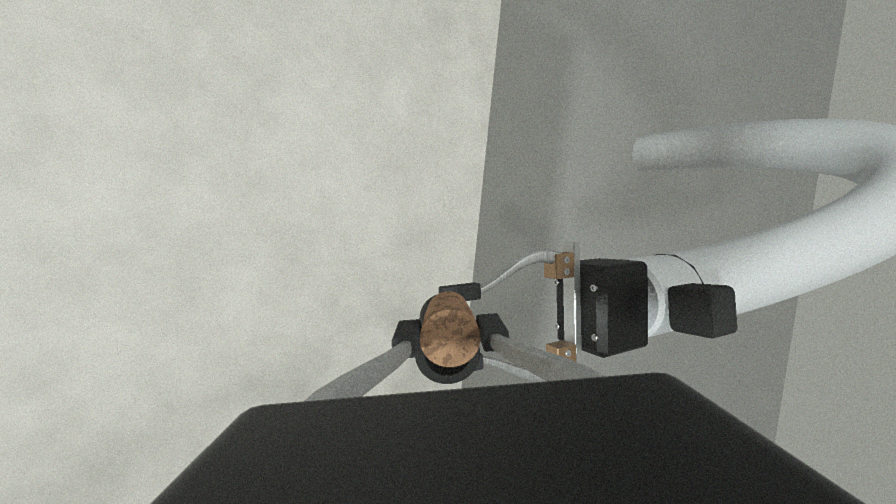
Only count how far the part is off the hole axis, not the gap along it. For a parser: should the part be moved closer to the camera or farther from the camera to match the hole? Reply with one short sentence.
It should be moved farther from the camera.
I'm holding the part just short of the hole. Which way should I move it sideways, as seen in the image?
Left.
